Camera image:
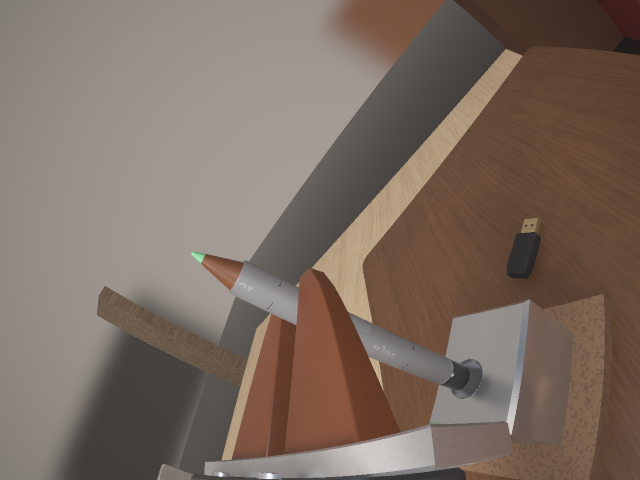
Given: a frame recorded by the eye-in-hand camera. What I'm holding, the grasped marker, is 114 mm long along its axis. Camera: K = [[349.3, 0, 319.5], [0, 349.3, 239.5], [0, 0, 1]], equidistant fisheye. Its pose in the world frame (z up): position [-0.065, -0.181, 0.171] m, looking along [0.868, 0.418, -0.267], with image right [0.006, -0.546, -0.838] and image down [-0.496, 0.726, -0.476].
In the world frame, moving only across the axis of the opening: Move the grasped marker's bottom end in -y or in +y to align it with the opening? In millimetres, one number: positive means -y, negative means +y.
1.7
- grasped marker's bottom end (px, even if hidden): [460, 378]
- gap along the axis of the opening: 1.1 mm
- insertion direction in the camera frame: [0.84, 0.48, 0.27]
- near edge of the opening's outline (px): [478, 383]
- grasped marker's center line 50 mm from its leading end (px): [366, 338]

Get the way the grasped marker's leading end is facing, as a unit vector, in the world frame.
[0.00, -0.01, -1.00]
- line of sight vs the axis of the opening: 43 degrees
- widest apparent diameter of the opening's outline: 37 px
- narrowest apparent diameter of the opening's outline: 26 px

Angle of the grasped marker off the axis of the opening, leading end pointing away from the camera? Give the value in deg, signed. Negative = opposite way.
0

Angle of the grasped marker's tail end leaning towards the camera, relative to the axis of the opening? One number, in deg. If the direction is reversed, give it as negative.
0
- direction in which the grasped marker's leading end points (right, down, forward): [0.84, 0.47, 0.26]

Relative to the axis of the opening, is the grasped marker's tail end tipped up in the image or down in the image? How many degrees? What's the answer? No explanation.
0 degrees

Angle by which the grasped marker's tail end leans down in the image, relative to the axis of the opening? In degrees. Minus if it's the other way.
0

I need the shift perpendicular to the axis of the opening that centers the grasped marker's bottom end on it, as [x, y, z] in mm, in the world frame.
[-1.0, -1.7, 0.0]

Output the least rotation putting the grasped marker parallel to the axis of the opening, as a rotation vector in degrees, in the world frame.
[1, 0, 0]
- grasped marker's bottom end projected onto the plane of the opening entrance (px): [462, 379]
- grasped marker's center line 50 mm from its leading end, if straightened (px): [367, 337]

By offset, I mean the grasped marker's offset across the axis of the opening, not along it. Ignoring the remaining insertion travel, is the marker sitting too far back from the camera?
Yes.

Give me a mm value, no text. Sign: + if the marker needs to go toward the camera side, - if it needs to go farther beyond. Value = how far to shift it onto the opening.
1.8
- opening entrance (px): [466, 378]
